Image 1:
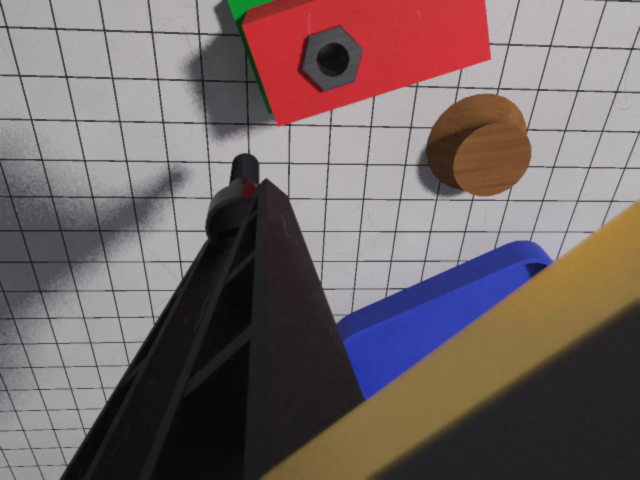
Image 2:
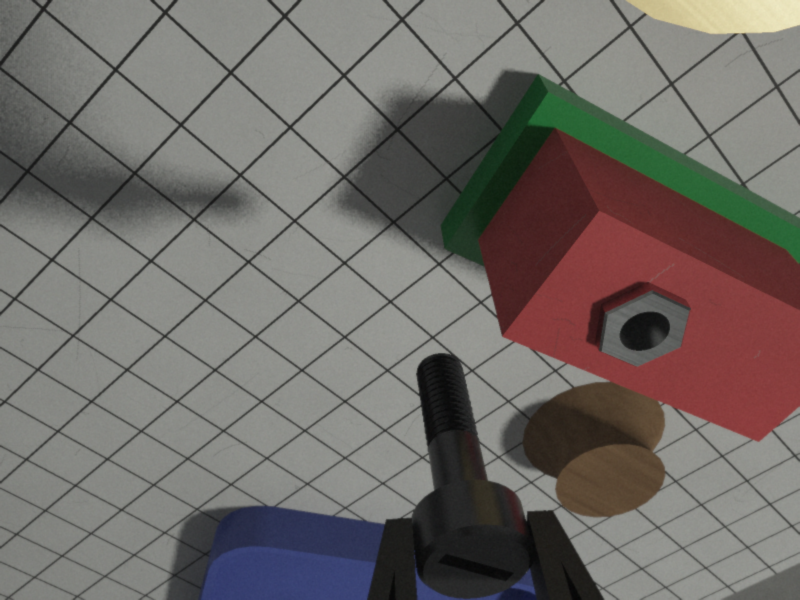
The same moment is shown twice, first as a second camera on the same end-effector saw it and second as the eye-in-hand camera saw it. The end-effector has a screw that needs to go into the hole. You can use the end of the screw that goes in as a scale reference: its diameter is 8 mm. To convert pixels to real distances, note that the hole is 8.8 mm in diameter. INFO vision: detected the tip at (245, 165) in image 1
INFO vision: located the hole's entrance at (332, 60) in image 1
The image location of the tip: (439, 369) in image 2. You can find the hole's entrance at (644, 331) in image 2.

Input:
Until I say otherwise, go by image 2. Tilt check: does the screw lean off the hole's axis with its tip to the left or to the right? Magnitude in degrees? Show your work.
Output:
Tip at (439, 369)
30 mm back along its center line: (466, 516)
If it were straight, that would be at (458, 517)
The difference has a component of 8.1 px to the right
At about 7.31 px/mm, that's 8.1 / 7.31 = 1.1 mm
Its rear end leans asin(1.1 / 30) = 2° that way, so its tip points to the left
So: Left, 2°
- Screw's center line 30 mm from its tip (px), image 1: (241, 213)
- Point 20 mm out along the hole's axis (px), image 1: (341, 78)
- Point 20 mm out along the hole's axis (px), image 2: (685, 412)
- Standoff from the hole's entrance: 6.8 mm
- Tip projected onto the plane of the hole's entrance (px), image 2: (435, 344)
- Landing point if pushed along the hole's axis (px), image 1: (247, 156)

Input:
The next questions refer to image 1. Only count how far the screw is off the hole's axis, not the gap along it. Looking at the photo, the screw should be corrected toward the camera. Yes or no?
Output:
Yes

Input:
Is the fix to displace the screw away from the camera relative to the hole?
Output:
No
